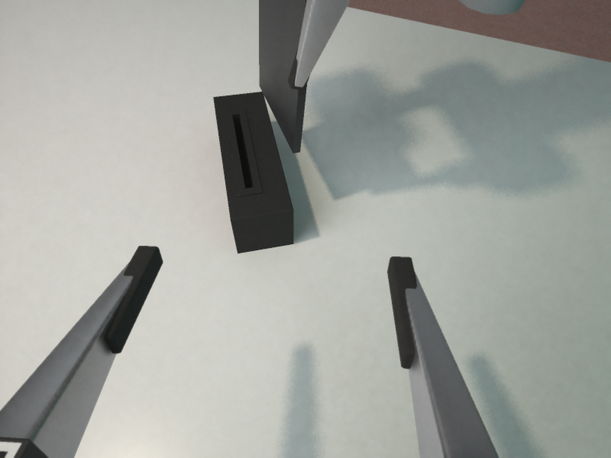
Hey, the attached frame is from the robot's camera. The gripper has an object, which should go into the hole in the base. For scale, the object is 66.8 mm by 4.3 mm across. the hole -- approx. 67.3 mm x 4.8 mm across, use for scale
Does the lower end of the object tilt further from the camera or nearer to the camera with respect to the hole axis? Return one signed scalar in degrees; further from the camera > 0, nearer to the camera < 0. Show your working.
If it were straight, the object would be seen about 51° from end-on
It's seen about 53° from end-on
Its tail end leans 53 - 51 = 2° further from the camera, so its lower end points nearer to the camera
So: -2
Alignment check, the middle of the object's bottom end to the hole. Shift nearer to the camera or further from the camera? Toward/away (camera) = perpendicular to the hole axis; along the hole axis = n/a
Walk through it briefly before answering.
Lower end at (278, 116), hole at (242, 148)
Gap along the axis ≈ 18.3 mm
Pushed straight in, it lands at (279, 139)
Its miss has a component of 5.8 px further from the camera
Scale that way ≈ 1.09 px/mm
Offset = 5.8 / 1.09 = 5.3 mm
So: Nearer
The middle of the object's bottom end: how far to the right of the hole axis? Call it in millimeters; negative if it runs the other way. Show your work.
Lower end at (278, 116), hole at (242, 148)
Gap along the axis ≈ 18.3 mm
Pushed straight in, it lands at (279, 139)
Its miss has a component of 37.6 px to the right
Scale that way ≈ 1.58 px/mm
Offset = 37.6 / 1.58 = 23.8 mm
So: +23.8
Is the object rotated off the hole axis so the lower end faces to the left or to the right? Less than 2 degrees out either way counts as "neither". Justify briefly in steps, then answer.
Lower end at (278, 116)
50 mm back along its center line: (281, 34)
If it were straight, that would be at (275, 35)
The difference has a component of 6.5 px to the right
At about 1.99 px/mm, that's 6.5 / 1.99 = 3.3 mm
Its tail end leans asin(3.3 / 50) = 4° that way, so its lower end points to the left
So: Left
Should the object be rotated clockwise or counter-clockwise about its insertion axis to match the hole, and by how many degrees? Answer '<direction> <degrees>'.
clockwise 8
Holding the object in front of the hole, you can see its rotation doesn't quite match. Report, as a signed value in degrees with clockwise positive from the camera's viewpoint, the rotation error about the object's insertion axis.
-8 degrees
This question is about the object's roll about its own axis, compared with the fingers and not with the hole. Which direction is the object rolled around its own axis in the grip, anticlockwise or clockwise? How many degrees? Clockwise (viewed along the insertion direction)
8 degrees anticlockwise
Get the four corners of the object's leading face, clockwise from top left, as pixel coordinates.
(259, 85), (265, 85), (300, 152), (293, 153)
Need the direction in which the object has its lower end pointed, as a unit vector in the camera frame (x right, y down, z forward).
[-0.09, 0.61, 0.79]
